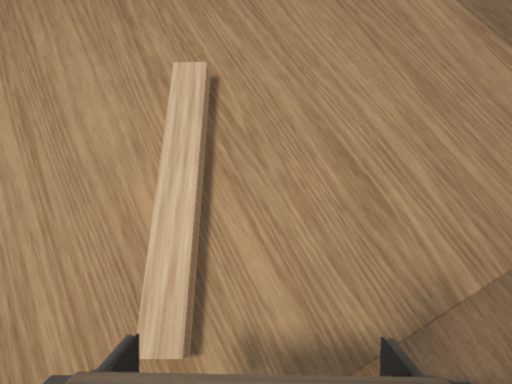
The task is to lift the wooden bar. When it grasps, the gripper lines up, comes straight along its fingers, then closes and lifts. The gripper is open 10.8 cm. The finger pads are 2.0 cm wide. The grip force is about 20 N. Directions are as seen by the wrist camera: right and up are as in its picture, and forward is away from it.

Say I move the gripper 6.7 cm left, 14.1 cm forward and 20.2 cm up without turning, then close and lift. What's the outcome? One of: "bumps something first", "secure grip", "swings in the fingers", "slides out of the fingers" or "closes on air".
closes on air
